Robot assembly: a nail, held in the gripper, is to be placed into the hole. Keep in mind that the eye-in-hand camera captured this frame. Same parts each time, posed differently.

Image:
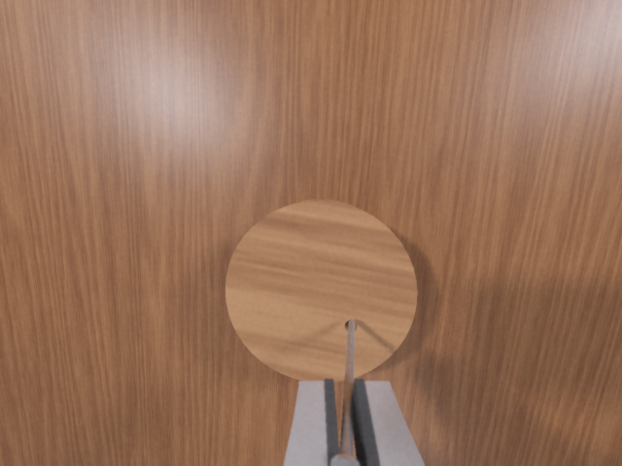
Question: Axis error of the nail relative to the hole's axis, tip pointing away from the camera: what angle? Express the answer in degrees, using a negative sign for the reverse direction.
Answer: 2

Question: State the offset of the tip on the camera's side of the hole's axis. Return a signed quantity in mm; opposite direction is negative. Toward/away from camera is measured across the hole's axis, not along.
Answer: 4.0
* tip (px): (351, 318)
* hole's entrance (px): (351, 326)
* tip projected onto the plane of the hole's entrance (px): (351, 316)

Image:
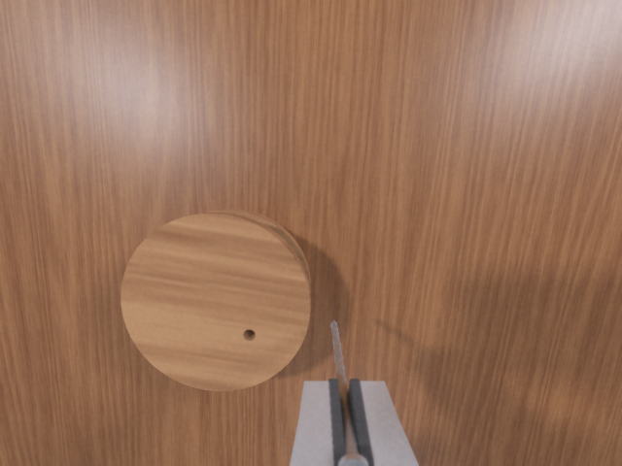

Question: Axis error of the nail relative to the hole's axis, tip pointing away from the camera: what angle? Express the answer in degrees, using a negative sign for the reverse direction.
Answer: 2

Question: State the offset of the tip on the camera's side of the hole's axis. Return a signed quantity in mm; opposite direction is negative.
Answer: 13.2
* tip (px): (333, 320)
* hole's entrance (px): (249, 335)
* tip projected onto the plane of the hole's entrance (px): (332, 316)

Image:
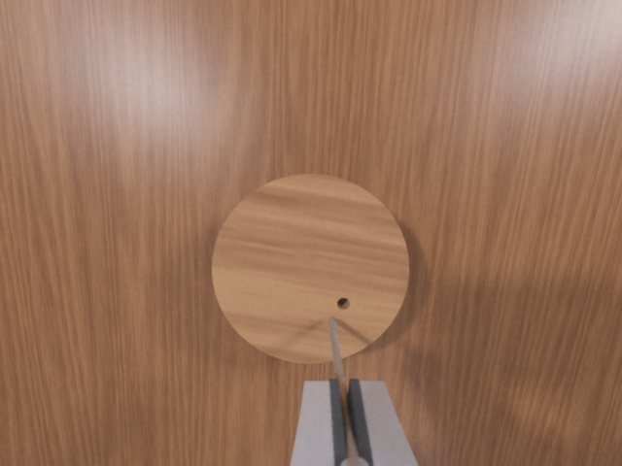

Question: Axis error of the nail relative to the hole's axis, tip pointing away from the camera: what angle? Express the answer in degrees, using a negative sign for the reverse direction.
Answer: 0

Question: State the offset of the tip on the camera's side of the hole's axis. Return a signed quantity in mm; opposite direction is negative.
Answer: -3.8
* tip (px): (330, 317)
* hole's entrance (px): (343, 303)
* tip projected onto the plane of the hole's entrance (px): (330, 315)

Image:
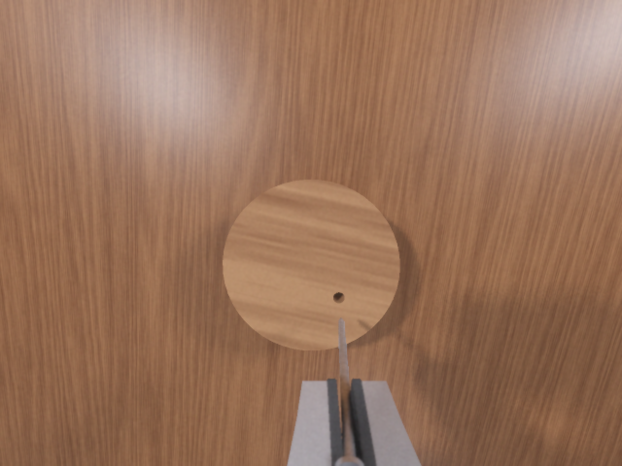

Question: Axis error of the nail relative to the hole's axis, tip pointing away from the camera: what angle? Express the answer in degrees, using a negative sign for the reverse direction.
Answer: 1

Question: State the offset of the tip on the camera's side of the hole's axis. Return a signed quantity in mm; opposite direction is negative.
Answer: -3.0
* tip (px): (341, 317)
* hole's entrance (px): (338, 297)
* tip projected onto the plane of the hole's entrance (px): (338, 304)

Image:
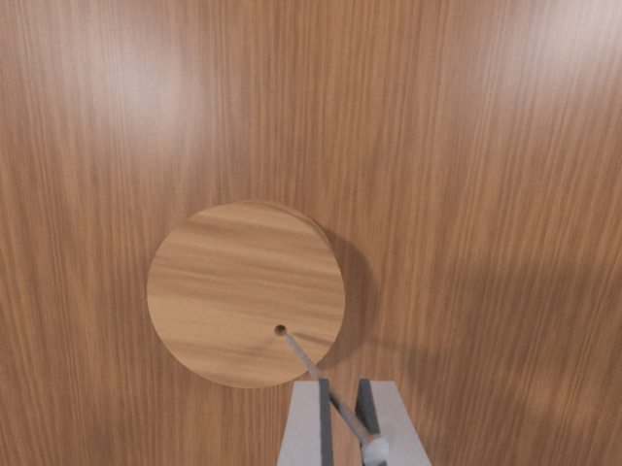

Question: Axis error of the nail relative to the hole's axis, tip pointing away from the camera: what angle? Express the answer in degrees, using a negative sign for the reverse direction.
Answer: 14

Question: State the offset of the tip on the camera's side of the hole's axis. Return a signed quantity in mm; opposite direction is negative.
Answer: 0.8
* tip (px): (285, 333)
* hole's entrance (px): (280, 330)
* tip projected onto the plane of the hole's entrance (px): (286, 329)

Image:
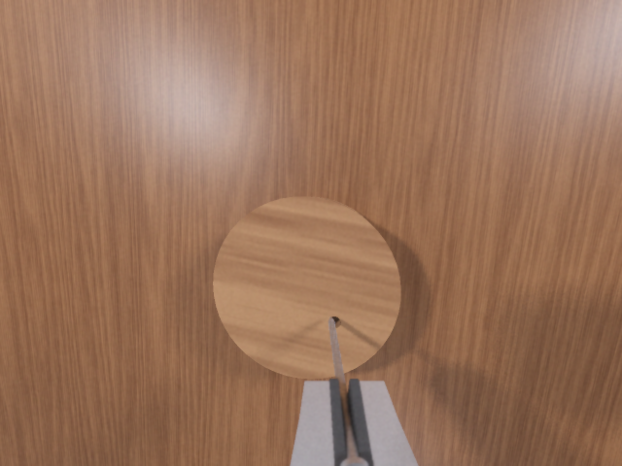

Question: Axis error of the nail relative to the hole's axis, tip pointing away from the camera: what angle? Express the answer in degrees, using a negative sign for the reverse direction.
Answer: -1

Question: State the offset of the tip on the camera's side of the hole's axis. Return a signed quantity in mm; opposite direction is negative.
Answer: 2.9
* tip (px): (330, 317)
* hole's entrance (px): (334, 322)
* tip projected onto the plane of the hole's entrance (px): (330, 314)

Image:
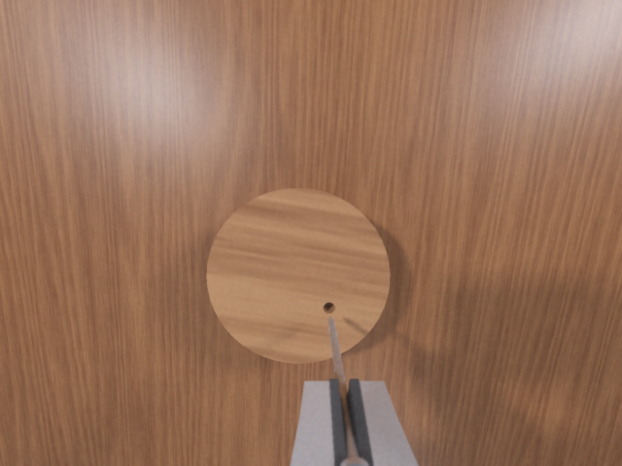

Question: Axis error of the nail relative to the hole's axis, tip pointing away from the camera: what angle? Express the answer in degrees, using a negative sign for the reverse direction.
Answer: 0

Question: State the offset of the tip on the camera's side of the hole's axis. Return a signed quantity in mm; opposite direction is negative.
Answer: 0.0
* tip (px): (330, 317)
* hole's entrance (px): (329, 308)
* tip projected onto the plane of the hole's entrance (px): (329, 308)

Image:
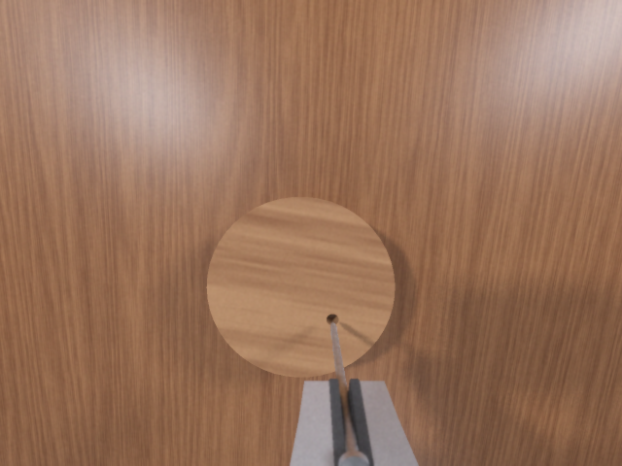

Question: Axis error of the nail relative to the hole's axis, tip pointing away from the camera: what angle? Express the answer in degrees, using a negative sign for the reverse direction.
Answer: 2

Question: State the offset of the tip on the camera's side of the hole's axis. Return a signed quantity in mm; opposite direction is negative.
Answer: 1.1
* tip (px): (332, 322)
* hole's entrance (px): (332, 319)
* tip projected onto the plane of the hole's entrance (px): (331, 317)
